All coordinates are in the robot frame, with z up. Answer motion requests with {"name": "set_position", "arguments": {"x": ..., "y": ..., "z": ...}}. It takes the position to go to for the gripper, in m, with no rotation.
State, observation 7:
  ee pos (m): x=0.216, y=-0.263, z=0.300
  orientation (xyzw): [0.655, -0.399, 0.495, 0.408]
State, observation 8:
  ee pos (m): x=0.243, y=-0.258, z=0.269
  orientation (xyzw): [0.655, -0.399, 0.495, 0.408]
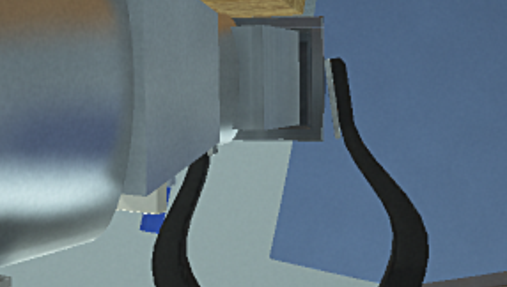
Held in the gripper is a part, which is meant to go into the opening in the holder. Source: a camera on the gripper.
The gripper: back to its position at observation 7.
{"name": "set_position", "arguments": {"x": 0.216, "y": -0.263, "z": 0.300}}
